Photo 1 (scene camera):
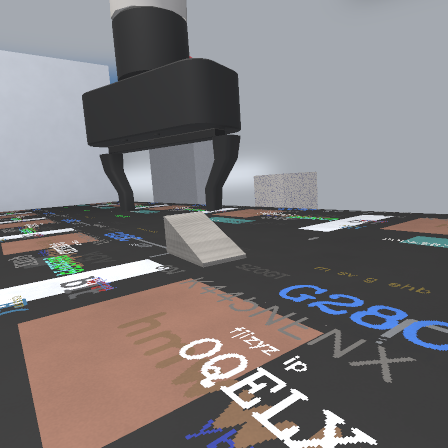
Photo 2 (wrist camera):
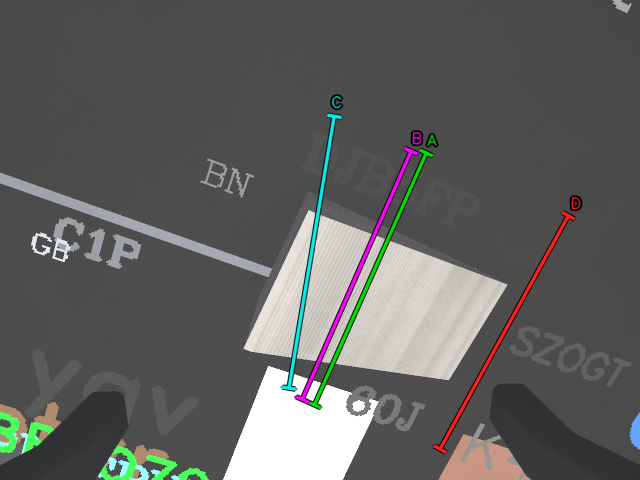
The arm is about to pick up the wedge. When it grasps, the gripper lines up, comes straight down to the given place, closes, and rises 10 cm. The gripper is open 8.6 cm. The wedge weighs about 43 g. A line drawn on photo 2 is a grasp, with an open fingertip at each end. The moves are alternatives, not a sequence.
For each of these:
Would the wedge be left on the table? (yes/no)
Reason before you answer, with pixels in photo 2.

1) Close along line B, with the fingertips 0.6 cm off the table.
Open fingertips: (302, 399) and (410, 151)
Way in: clear.
The fingers overlap it by 2.0 cm from their tips.
Width at the pads: 3.7 cm
Once gripped, the pads press on it head-on.
Weight: about 43 g
Center of mass: (359, 290), 0.1 cm horizontally from the middle of where it's gripped
The pads can hold that.
Answer: no

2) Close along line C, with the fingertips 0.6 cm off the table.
Open fingertips: (289, 388) and (334, 116)
Way in: clear.
The fingers overlap it by 2.7 cm from their tips.
Width at the pads: 4.0 cm
Once gripped, the pads press on it about 10° from head-on.
Weight: about 43 g
Center of mass: (359, 290), 1.8 cm horizontally from the middle of where it's gripped
The pads can hold that.
Answer: no

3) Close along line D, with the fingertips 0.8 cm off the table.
Open fingertips: (439, 449) and (568, 215)
Way in: clear.
Between the pads: nothing. They close 0.4 cm short of it.
Answer: yes
